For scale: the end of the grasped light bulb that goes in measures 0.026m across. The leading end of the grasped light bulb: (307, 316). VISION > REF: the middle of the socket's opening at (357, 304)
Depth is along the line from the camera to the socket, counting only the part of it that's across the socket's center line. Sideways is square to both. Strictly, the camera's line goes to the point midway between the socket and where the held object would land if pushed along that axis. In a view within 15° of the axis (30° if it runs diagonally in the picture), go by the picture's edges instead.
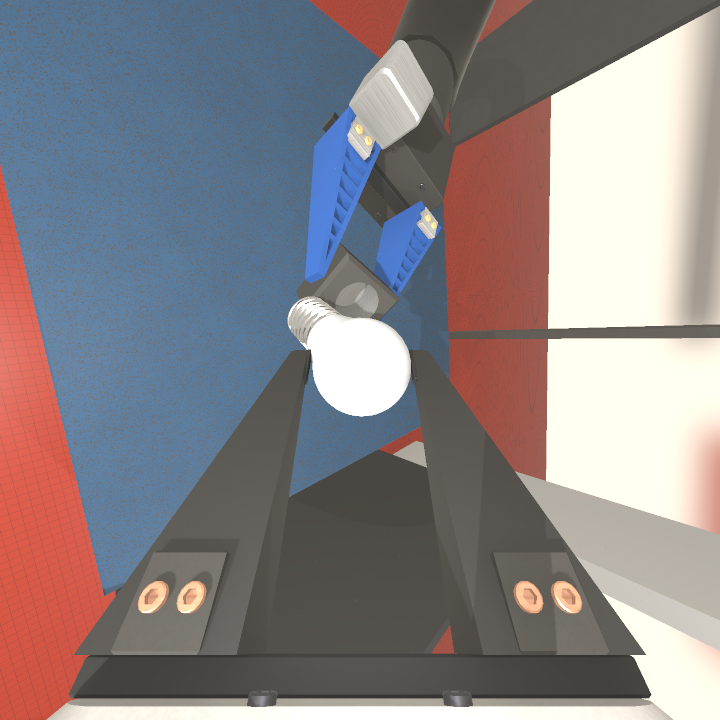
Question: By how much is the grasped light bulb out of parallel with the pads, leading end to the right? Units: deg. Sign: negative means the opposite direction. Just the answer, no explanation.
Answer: -35

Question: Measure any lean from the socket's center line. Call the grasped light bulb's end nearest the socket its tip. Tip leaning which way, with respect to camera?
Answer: Toward the camera.

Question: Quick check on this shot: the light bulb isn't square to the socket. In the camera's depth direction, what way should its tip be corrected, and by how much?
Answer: Away from the camera, 7°

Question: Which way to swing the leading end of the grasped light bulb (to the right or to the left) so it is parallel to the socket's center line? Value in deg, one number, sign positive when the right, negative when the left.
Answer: +16

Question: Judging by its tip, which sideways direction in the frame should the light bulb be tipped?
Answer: Right

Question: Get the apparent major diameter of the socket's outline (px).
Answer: 45 px

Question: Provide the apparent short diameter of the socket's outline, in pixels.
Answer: 39 px

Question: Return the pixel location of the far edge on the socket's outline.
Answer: (364, 321)

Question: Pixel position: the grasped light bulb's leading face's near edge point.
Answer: (298, 300)

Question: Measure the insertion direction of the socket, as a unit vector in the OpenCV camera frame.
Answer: [-0.29, -0.58, 0.76]

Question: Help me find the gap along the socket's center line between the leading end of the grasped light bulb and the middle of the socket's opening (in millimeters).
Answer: 3.7 mm

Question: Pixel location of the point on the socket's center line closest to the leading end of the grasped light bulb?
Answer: (359, 306)

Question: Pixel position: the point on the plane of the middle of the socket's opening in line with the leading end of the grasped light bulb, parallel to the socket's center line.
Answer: (306, 313)
